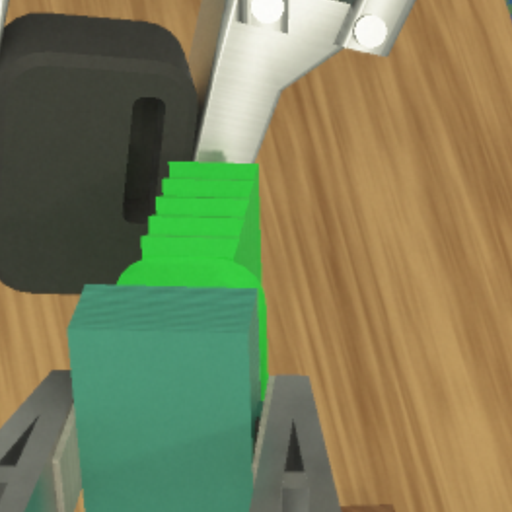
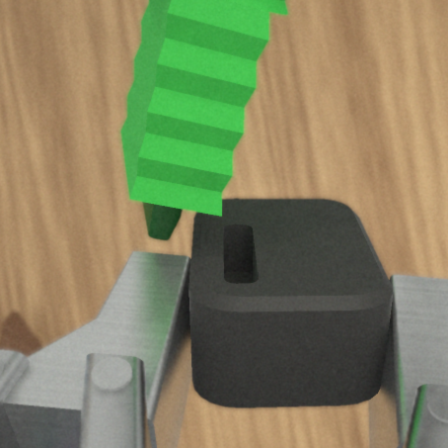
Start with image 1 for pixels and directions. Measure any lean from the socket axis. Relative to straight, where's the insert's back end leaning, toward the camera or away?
It's leaning toward the camera.
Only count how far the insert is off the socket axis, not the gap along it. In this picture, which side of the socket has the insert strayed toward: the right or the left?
It has strayed toward the right.
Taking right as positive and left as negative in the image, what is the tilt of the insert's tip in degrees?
14°
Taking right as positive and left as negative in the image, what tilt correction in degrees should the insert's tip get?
-14°
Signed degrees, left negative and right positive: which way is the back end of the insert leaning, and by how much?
-14°
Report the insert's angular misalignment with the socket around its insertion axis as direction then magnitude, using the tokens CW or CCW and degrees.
CCW 9
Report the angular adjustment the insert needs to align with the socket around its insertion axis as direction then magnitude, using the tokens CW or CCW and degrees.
CW 9
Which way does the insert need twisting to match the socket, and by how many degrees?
Clockwise, 9°
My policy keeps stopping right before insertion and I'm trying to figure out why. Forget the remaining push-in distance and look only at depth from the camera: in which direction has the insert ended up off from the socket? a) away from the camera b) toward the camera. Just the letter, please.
a
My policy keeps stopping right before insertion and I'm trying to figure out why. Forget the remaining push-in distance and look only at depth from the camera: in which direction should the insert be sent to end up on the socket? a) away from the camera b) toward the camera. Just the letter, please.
b
